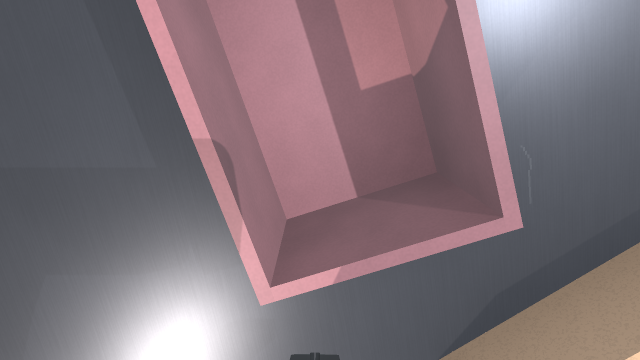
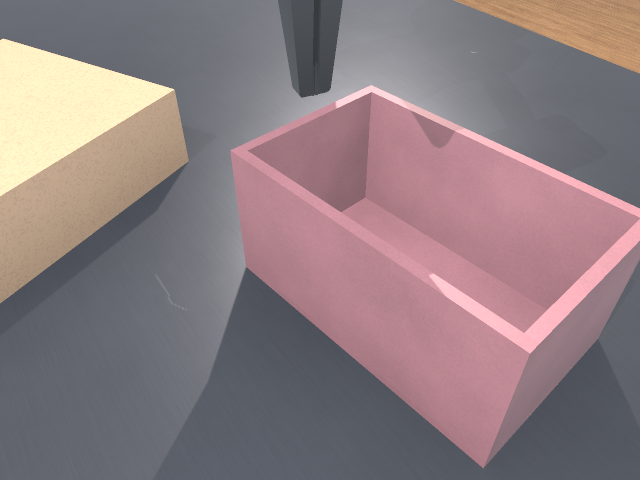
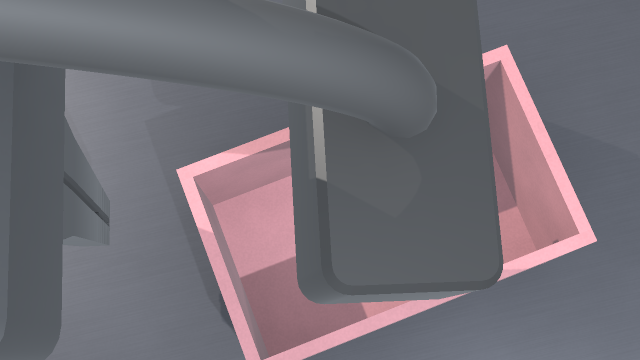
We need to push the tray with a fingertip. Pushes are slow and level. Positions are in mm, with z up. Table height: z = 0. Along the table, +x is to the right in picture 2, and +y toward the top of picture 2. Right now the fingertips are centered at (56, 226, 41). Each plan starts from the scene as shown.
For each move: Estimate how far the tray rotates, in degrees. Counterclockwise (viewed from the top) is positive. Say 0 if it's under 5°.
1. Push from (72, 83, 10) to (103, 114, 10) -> 22
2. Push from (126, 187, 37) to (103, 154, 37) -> 0
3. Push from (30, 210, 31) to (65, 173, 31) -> 0
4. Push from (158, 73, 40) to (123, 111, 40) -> 0
